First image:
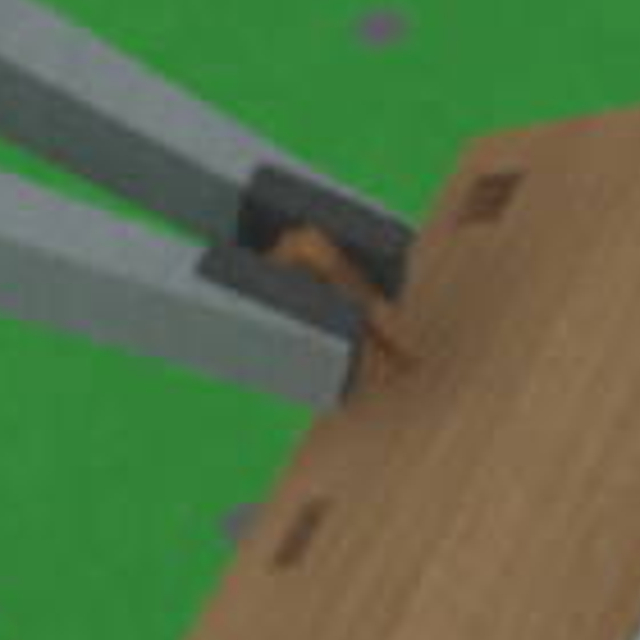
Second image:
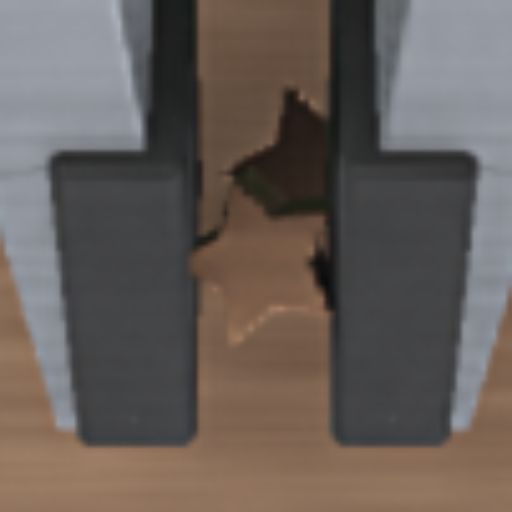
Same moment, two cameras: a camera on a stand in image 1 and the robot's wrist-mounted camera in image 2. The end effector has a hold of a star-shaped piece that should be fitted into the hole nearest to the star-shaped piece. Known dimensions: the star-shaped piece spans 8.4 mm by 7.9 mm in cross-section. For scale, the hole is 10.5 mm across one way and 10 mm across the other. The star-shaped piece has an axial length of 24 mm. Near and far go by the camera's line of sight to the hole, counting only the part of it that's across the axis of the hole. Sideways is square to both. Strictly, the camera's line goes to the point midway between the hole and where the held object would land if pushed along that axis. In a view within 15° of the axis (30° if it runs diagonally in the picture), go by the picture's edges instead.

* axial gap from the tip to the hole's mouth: 2.2 mm
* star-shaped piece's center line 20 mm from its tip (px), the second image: [262, 258]
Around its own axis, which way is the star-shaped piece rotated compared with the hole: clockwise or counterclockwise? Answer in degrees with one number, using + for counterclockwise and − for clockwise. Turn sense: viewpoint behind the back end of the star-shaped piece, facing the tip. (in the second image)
0.0
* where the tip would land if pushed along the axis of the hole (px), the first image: [409, 371]
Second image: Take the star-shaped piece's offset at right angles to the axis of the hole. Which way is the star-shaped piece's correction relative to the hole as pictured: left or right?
Right
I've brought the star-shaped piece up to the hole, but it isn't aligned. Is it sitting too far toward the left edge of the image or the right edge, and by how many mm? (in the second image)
The left edge, 2.4 mm
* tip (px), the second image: [275, 236]
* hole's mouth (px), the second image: [315, 172]
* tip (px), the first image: [399, 361]
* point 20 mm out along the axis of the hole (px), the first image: [306, 263]
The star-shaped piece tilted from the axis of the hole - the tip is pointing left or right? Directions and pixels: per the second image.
right
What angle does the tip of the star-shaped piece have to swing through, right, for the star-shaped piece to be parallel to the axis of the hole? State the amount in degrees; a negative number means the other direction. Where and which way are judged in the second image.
-2.2
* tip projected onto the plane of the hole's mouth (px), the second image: [275, 235]
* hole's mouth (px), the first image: [396, 361]
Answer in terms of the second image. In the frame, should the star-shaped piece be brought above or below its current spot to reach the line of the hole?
Above
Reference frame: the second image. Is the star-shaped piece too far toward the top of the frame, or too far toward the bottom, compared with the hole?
Too far toward the bottom
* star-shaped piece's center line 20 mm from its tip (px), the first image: [306, 267]
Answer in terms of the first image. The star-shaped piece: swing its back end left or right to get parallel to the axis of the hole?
right
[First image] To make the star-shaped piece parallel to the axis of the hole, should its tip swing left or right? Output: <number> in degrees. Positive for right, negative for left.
-1.7
